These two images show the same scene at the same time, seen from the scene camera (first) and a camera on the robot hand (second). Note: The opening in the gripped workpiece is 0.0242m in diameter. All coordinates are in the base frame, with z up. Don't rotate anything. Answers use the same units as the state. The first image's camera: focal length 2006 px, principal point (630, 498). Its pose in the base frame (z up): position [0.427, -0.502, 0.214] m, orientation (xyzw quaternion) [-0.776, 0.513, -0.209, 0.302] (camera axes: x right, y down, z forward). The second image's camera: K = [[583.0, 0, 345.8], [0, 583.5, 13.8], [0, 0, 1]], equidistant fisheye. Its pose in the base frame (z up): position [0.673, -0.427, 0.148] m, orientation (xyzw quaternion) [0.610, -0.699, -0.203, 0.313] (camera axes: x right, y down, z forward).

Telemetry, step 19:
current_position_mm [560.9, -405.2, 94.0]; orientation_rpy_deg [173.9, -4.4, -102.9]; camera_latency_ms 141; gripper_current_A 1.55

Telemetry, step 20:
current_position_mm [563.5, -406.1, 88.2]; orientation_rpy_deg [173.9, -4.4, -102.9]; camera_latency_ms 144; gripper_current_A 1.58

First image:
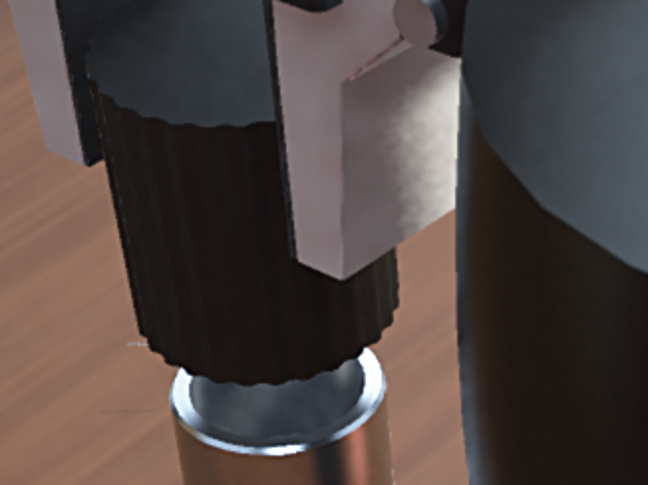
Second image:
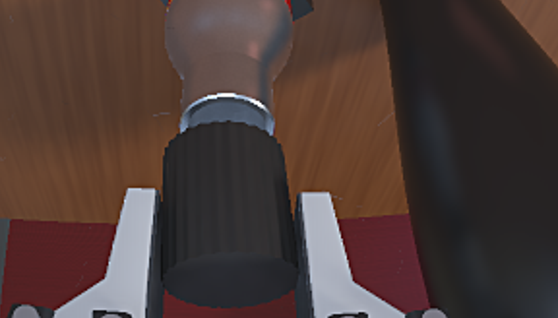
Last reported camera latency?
144 ms
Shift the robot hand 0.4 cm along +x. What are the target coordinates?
[567.5, -406.1, 88.2]
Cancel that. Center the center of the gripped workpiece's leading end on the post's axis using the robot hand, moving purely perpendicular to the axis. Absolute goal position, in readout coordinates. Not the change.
[562.4, -406.7, 88.3]
